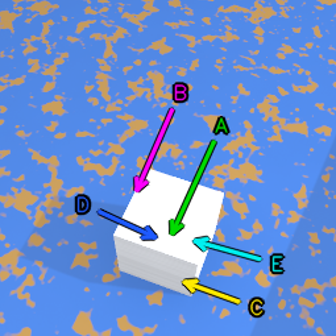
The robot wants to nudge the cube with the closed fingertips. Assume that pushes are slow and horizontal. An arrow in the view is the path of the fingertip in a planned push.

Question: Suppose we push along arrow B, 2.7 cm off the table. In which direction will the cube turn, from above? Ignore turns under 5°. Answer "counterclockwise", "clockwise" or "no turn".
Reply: counterclockwise
